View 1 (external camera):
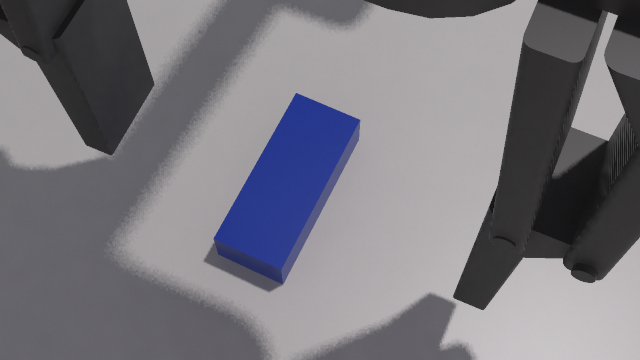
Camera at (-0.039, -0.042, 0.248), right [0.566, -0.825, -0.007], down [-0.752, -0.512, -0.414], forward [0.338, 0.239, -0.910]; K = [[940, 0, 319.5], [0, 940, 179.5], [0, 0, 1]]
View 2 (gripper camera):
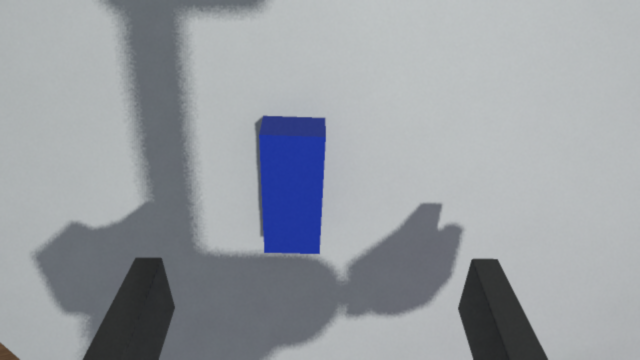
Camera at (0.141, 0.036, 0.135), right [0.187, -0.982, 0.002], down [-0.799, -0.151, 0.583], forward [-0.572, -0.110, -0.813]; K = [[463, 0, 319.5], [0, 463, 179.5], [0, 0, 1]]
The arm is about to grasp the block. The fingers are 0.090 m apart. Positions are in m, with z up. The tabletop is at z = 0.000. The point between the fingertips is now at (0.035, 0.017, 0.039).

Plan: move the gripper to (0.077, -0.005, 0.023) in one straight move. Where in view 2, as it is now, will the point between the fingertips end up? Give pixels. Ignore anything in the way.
(416, 152)

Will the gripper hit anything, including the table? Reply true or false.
false
